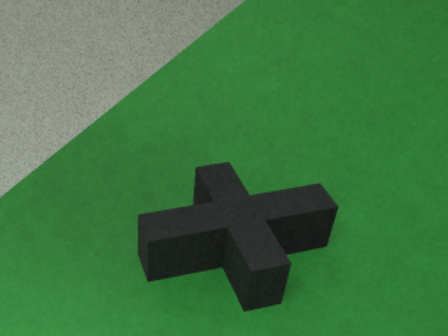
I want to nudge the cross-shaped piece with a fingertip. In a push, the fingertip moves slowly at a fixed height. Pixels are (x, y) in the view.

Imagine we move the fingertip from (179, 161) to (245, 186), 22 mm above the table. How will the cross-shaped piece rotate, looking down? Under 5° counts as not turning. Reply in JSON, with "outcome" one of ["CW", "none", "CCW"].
{"outcome": "CW"}
